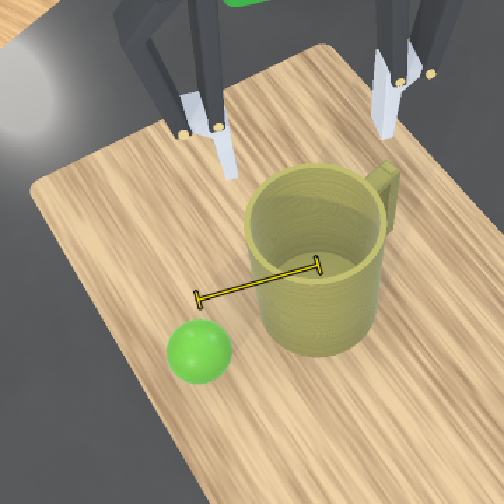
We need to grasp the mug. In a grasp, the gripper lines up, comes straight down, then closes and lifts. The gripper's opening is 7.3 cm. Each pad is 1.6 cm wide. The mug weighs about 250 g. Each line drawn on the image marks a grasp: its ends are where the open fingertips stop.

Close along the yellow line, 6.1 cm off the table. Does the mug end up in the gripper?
Yes
